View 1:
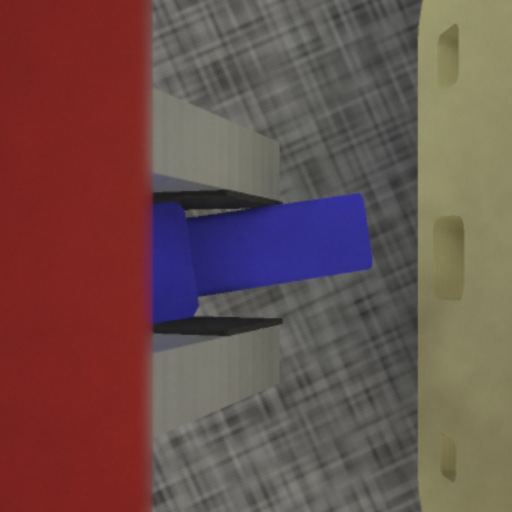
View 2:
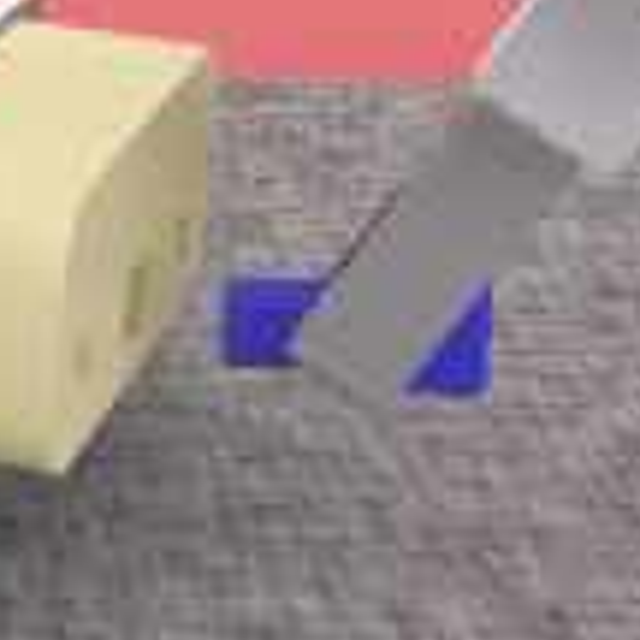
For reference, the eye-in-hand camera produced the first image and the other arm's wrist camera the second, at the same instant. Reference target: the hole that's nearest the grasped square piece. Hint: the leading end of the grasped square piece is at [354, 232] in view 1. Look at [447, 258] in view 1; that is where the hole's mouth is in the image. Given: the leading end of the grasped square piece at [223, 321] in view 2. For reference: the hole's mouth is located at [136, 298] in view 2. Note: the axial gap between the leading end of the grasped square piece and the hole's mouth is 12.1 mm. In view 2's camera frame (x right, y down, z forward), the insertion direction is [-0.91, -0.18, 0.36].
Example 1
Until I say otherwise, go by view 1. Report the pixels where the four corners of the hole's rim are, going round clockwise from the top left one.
[433, 218], [463, 213], [463, 302], [433, 298]
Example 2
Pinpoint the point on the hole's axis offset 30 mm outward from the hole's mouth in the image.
[211, 258]
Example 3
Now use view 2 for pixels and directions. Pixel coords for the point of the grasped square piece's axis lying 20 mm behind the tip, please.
[387, 325]
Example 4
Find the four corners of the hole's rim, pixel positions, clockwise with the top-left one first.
[150, 247], [142, 322], [121, 351], [129, 274]
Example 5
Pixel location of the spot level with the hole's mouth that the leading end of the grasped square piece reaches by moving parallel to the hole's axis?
[130, 304]
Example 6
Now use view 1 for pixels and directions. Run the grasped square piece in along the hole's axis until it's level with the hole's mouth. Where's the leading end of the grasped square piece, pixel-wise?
[448, 232]
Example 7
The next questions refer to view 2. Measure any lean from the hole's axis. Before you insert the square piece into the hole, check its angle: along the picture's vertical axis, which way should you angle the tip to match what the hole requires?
Up
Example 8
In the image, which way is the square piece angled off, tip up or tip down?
Tip down
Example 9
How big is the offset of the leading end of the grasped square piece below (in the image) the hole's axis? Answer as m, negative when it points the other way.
0.001
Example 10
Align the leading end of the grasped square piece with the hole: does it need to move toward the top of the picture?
Yes
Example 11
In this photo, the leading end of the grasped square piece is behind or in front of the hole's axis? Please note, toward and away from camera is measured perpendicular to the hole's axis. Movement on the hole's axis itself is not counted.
In front
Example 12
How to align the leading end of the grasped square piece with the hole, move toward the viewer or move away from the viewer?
Away
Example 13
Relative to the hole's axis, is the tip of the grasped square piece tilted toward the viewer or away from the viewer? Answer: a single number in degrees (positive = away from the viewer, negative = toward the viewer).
-6
